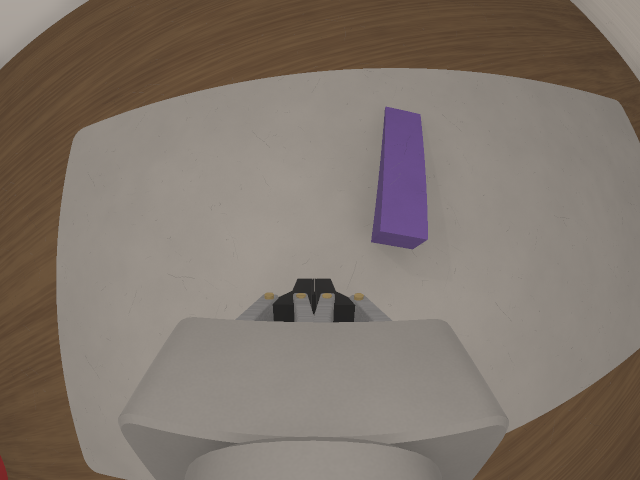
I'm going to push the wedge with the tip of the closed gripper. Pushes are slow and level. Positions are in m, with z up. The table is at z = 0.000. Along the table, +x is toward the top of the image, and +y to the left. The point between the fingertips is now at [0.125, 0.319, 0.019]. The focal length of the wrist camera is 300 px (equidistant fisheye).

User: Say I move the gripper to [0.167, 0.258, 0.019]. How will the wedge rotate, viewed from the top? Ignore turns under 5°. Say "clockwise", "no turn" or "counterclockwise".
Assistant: counterclockwise
